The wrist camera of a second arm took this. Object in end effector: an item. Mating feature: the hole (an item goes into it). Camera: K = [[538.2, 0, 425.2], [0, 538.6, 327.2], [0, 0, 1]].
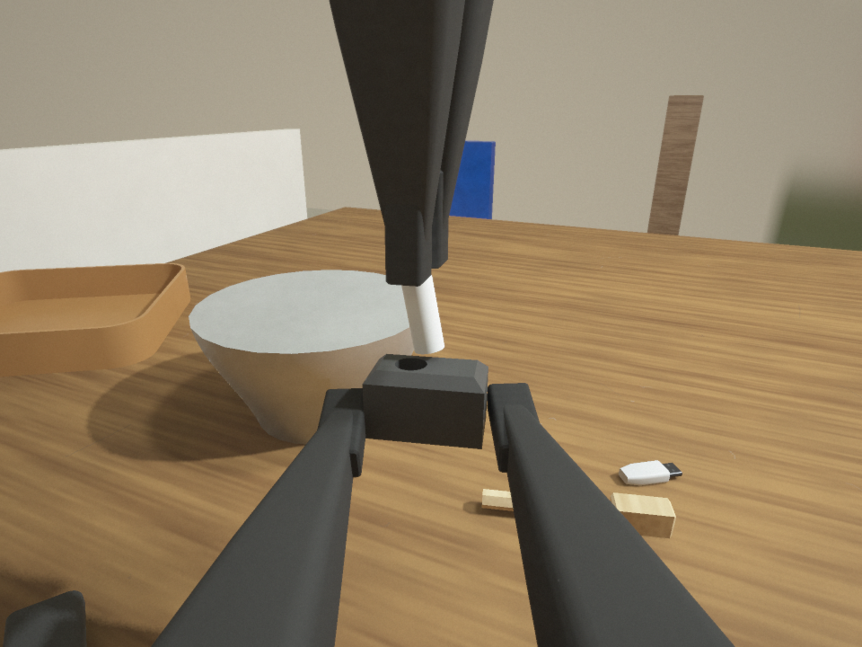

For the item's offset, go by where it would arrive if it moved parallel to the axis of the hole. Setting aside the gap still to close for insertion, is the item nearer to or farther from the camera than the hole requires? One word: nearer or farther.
farther
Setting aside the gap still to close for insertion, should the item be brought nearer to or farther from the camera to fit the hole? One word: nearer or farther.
nearer
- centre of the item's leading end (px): (429, 348)
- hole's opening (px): (411, 364)
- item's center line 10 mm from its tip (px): (421, 307)
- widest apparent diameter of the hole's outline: 32 px
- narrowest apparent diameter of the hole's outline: 12 px
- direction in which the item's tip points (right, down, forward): [0.18, 0.94, 0.28]
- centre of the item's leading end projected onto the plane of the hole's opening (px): (429, 356)
